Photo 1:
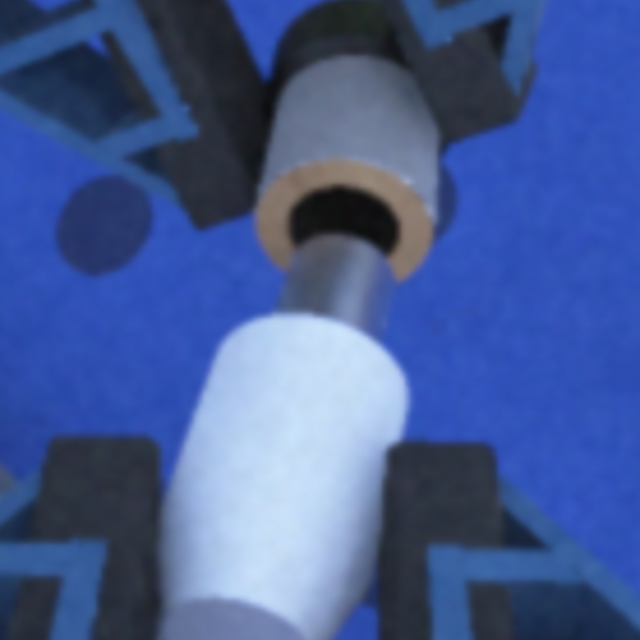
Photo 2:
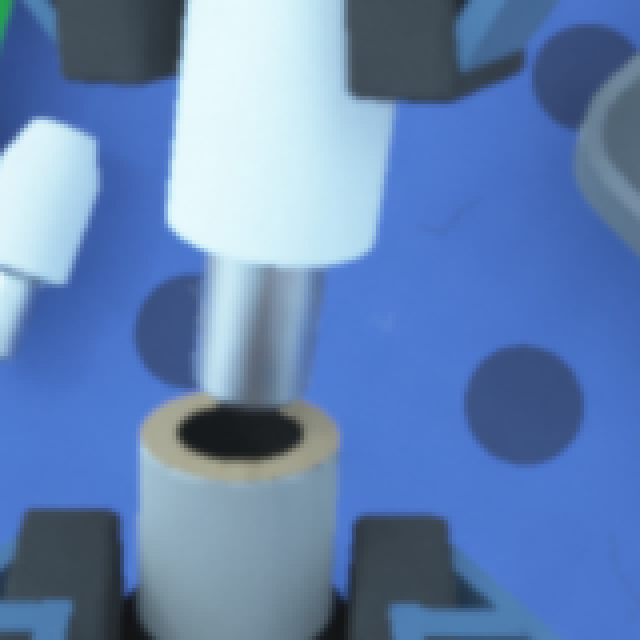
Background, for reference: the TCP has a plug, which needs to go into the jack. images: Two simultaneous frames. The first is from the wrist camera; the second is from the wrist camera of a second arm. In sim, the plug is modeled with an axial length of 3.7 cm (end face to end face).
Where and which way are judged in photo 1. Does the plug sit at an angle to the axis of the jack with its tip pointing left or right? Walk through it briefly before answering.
Tip at (344, 265)
30 mm back along its center line: (261, 559)
If it were straight, that would be at (304, 566)
The difference has a component of 43.7 px left
At about 14.64 px/mm, that's 43.7 / 14.64 = 3.0 mm
Its back end leans asin(3.0 / 30) = 6° that way, so its tip points right
=> Right
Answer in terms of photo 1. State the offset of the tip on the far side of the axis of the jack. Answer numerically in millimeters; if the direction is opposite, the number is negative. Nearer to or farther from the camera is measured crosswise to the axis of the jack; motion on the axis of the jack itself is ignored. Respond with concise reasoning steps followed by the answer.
Photo 1: tip at (344, 265), jack at (343, 228)
Photo 2: tip at (250, 392), jack at (240, 432)
Let g be the gap along the axis, d the offset away from photo 1's camera, and s the offset to the right in photo 1
s ≈ 0.5 mm
In photo 1 it looks 3.1 mm out along the axis: 0.67 g + 0.75 d = 3.1
In photo 2 it looks 3.0 mm out along the axis: 0.89 g + 0.38 d + 0.26 s = 3.0
Solving: g = 2.4 mm, d = 2.0 mm
=> 2.0
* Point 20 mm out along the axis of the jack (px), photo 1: (319, 407)
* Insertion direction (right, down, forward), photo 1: [0.07, -0.58, 0.81]
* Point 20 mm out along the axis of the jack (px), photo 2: (248, 180)
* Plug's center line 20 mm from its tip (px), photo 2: (281, 147)
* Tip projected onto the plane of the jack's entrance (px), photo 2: (249, 421)
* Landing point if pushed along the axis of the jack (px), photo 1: (347, 245)
